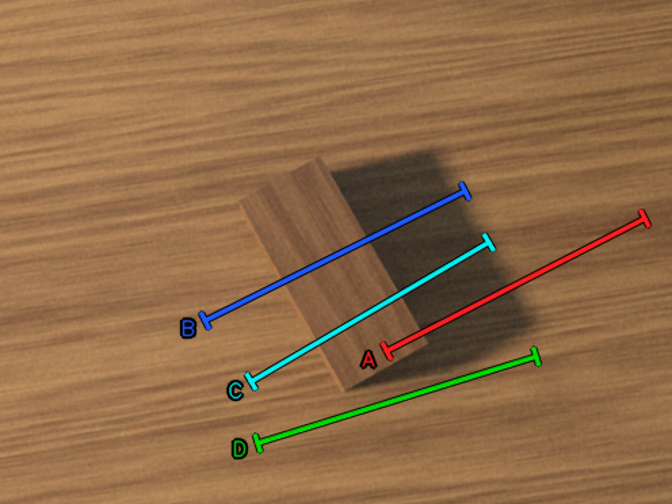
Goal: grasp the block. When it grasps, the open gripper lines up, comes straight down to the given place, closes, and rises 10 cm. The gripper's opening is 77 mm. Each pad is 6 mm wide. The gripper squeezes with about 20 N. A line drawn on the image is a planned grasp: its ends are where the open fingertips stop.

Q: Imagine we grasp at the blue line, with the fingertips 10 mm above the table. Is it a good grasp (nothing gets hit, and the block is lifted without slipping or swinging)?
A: Yes
